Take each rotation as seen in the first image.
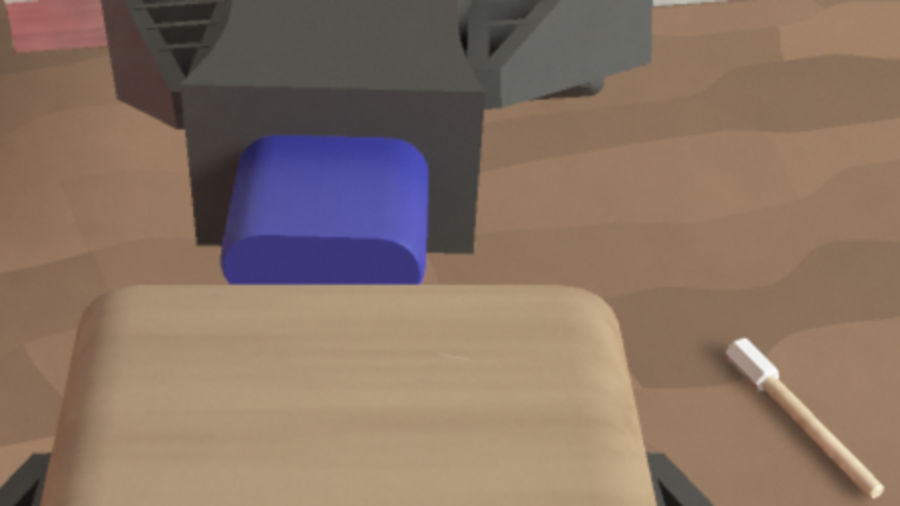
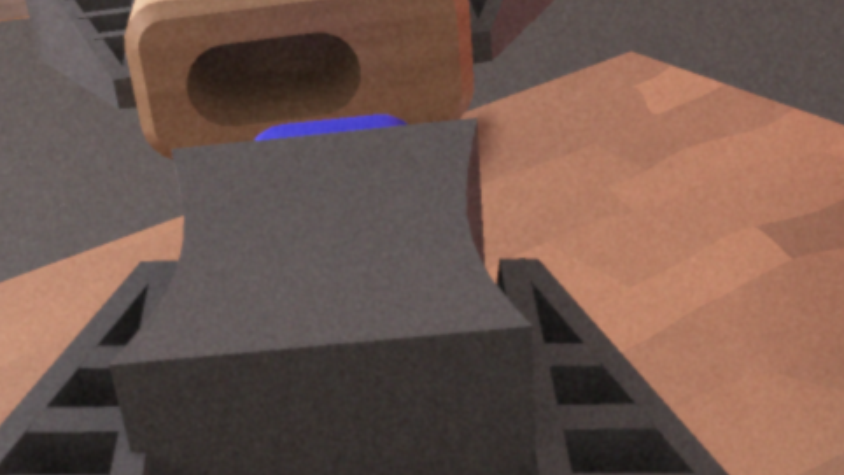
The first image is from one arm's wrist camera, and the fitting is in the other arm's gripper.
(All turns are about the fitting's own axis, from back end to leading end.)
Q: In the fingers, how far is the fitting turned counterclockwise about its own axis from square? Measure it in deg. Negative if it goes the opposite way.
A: -6
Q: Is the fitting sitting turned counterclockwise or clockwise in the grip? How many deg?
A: 6° clockwise
